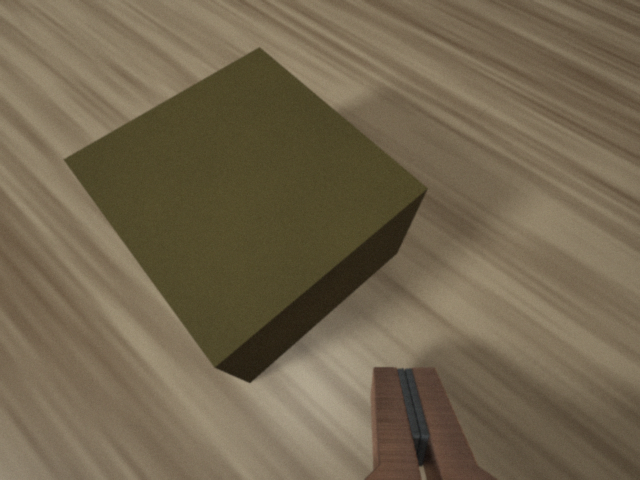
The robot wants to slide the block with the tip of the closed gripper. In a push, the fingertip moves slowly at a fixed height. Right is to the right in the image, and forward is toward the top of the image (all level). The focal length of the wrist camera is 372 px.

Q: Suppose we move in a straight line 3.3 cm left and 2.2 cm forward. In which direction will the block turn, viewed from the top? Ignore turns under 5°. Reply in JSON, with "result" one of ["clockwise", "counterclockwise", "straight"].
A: {"result": "clockwise"}
